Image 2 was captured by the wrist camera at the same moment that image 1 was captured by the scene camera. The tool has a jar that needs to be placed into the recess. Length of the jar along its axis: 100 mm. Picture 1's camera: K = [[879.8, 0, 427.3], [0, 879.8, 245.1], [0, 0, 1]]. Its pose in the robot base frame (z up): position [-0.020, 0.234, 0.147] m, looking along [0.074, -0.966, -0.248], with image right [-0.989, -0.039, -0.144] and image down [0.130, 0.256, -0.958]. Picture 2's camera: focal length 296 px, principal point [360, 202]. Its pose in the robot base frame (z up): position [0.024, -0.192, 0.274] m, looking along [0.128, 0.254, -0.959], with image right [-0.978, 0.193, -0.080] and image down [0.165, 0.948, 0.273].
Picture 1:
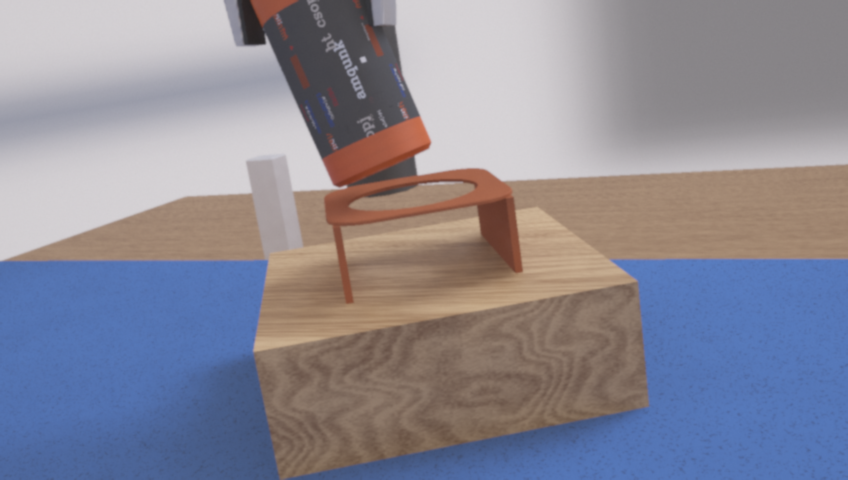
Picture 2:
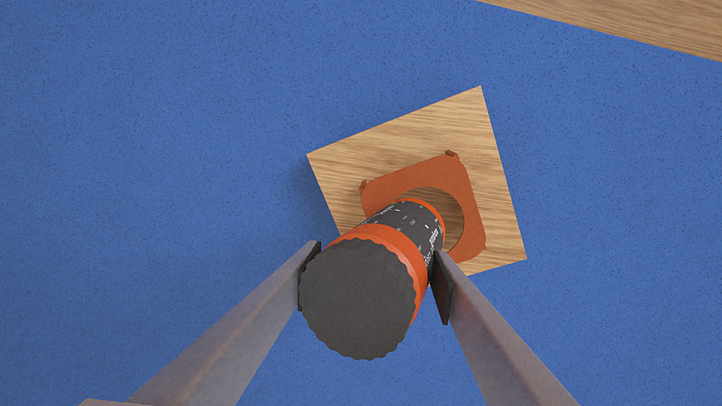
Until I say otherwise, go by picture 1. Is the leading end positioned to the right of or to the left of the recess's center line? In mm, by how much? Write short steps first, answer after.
Leading end at [384, 168], recess at [412, 193]
Gap along the axis ≈ 11.6 mm
Pushed straight in, it lands at [388, 196]
Its miss has a component of 23.7 px to the left
Scale that way ≈ 2.45 px/mm
Offset = 23.7 / 2.45 = 9.7 mm
Final answer: Left, 9.7 mm
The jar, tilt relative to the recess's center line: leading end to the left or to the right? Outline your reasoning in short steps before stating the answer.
Leading end at [384, 168]
50 mm back along its center line: [334, 53]
If it were straight, that would be at [364, 43]
The difference has a component of 32.3 px to the left
At about 2.52 px/mm, that's 32.3 / 2.52 = 12.8 mm
Its rear end leans asin(12.8 / 50) = 15° that way, so its leading end points to the right
Final answer: Right
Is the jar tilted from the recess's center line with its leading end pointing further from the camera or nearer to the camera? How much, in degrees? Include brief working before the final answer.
If it were straight, the jar would be seen about 81° from end-on
It's seen about 91° from end-on
Its rear end leans 91 - 81 = 10° further from the camera, so its leading end points nearer to the camera
Final answer: Nearer, 10 degrees
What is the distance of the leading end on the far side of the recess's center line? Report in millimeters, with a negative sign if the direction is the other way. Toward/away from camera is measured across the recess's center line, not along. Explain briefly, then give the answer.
Picture 1: leading end at [384, 168], recess at [412, 193]
Picture 2: leading end at [411, 230], recess at [424, 224]
Let g be the gap along the axis, d the offset away from picture 1's camera, and s the offset to the right in picture 1
s ≈ -9.7 mm
In picture 1 it looks 11.9 mm out along the axis: 0.98 g + 0.19 d = 11.9
In picture 2 it looks 0.9 mm out along the axis: 0.36 g - 0.93 d + 0.08 s = 0.9
Solving: g = 11.6 mm, d = 2.7 mm
Final answer: 2.7
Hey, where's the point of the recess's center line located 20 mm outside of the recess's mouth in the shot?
[405, 145]
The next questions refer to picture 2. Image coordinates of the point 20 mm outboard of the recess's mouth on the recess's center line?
[428, 235]
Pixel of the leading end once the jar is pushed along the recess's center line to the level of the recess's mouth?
[409, 224]
